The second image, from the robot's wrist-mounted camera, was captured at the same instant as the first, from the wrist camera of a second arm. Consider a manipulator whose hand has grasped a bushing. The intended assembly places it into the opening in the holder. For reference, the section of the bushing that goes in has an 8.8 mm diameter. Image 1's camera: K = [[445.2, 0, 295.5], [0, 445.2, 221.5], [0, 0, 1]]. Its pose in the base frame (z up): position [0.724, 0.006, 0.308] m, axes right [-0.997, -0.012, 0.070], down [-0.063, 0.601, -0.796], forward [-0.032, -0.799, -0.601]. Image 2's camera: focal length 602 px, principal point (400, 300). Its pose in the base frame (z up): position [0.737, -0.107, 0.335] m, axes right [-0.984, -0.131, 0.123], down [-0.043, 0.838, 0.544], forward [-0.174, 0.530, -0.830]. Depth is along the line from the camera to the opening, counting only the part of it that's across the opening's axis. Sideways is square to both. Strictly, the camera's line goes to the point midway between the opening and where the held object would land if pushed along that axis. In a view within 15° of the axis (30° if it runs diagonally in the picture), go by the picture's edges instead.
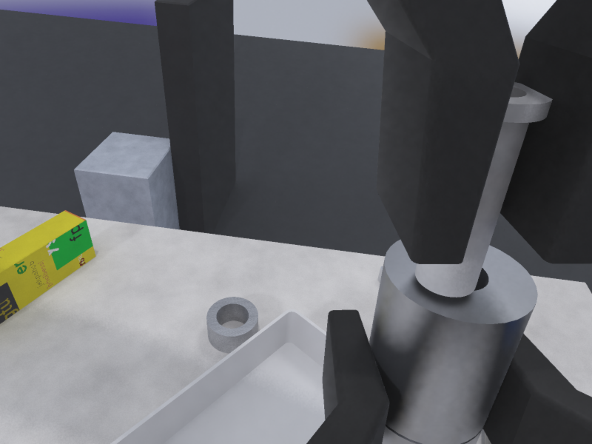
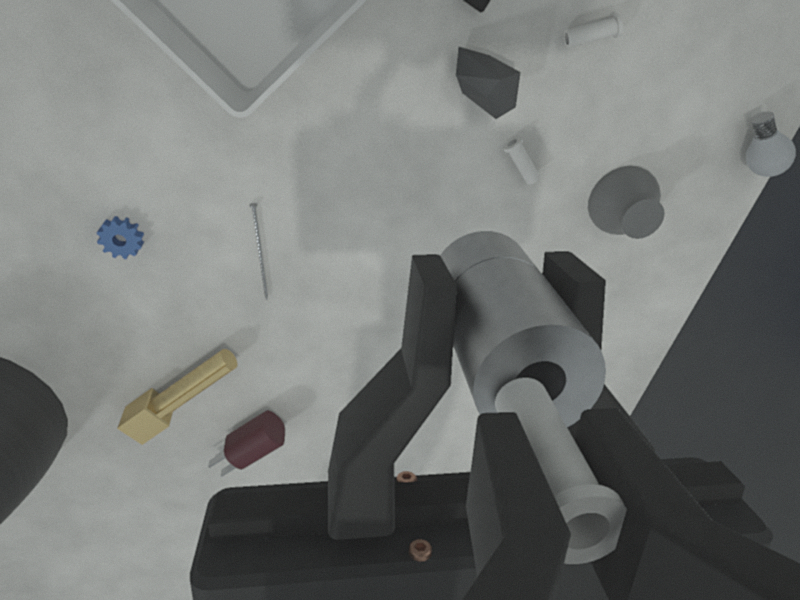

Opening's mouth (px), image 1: (458, 272)
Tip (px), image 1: (444, 277)
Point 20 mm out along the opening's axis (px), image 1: (493, 151)
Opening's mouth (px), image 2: (539, 384)
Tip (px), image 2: (520, 399)
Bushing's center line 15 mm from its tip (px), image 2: (550, 461)
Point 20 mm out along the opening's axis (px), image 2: (586, 467)
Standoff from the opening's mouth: 0.9 mm
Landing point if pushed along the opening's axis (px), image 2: (519, 396)
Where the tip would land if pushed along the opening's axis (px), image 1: (443, 282)
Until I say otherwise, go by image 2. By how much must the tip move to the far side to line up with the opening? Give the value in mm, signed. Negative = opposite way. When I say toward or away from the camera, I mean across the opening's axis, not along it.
-0.5
